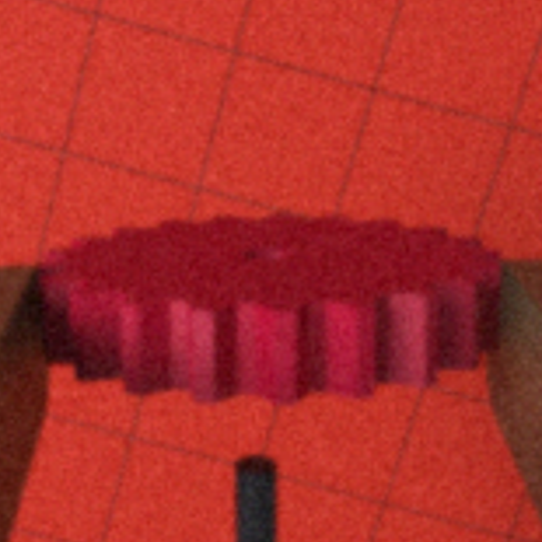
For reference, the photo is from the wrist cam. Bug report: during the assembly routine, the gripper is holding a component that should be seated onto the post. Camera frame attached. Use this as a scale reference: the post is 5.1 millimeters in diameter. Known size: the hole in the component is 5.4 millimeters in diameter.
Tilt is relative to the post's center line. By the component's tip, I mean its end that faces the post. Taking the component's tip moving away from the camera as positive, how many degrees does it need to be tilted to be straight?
6°
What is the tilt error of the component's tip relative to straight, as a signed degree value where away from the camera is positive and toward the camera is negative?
-6°
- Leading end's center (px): [267, 332]
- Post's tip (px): [256, 464]
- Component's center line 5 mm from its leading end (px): [266, 289]
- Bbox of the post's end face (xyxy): [234, 454, 277, 474]
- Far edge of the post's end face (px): [256, 454]
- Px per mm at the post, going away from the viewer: 3.9
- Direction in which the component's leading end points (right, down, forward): [0.03, 0.97, 0.23]
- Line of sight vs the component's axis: 75°
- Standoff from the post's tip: 16.6 mm
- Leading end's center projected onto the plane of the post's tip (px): [267, 464]
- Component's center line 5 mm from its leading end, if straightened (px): [267, 291]
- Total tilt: 6°
